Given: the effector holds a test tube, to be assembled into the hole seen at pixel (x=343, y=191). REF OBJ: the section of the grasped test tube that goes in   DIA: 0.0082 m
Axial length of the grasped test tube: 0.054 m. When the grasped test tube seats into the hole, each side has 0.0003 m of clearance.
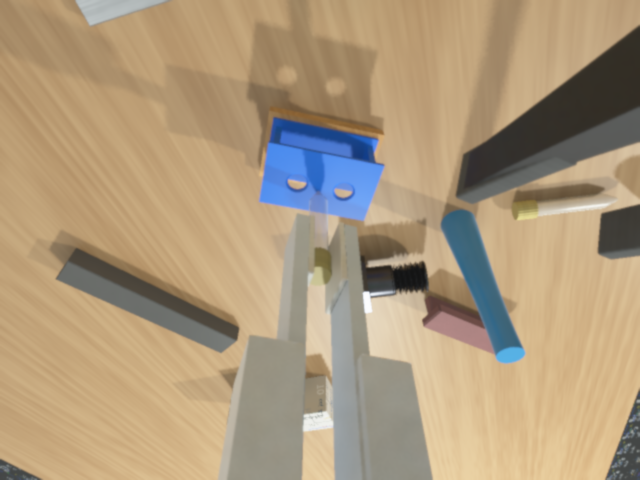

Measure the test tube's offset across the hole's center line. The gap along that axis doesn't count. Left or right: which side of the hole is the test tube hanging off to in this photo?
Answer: left
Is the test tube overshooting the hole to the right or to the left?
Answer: left
